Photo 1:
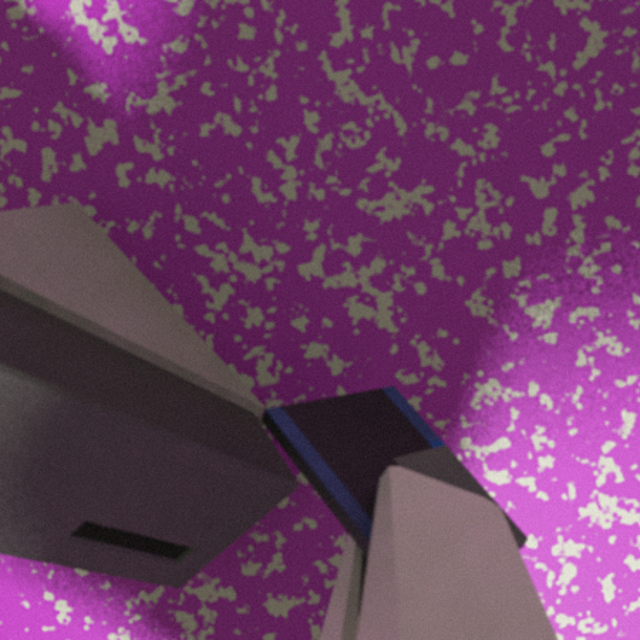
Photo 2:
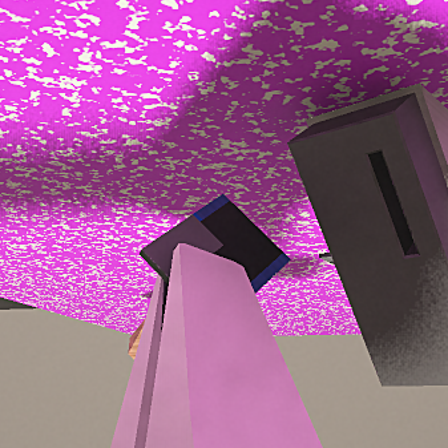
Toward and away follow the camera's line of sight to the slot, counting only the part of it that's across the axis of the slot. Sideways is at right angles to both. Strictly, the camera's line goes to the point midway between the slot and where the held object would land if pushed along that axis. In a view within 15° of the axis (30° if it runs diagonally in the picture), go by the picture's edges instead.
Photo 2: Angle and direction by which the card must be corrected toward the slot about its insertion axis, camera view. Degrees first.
31.6° clockwise
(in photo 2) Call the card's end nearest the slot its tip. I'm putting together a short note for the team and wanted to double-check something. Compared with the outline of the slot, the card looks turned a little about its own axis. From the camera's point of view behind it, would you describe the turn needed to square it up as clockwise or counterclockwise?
Clockwise
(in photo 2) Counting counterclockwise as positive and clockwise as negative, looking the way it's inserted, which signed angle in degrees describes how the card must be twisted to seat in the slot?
-31.6°
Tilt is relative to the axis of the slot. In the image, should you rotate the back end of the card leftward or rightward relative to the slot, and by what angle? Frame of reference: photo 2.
Rightward, 2.3°
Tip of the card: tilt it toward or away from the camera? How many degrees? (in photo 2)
Away, 4.4°
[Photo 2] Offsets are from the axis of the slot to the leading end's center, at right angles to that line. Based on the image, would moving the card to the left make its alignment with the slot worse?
Yes
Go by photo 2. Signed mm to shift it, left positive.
-19 mm
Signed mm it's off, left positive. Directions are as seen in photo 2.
19 mm
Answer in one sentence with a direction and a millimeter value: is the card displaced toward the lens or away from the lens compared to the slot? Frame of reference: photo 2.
It is displaced 30 mm away from the lens.
